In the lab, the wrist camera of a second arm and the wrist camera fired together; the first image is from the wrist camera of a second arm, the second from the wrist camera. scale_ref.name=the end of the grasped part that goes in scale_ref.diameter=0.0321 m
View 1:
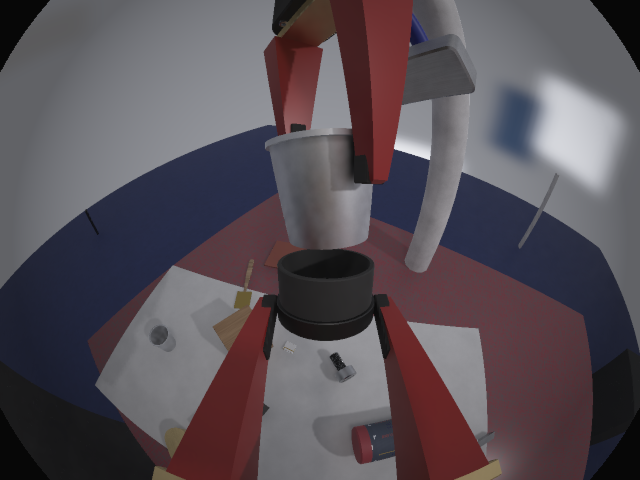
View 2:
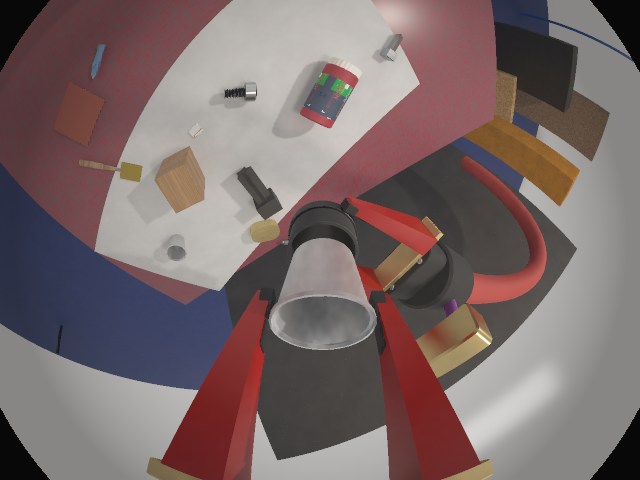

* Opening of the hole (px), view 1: [326, 261]
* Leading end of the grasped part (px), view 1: [328, 236]
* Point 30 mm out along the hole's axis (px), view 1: [326, 188]
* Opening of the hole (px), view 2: [322, 253]
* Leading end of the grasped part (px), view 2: [323, 262]
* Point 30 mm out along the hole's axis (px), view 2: [322, 291]
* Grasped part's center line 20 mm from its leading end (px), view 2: [322, 292]
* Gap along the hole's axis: 10.2 mm
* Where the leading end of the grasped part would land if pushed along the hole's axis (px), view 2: [323, 251]
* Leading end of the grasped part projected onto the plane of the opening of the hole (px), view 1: [328, 260]
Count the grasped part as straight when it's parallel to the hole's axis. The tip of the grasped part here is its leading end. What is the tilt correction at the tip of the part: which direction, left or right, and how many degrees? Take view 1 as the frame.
Left, 4.0°
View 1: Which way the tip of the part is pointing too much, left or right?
It points too much to the right.
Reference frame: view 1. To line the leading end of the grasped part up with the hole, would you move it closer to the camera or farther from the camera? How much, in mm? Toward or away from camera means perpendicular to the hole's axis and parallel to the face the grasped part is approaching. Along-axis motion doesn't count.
0.7 mm closer
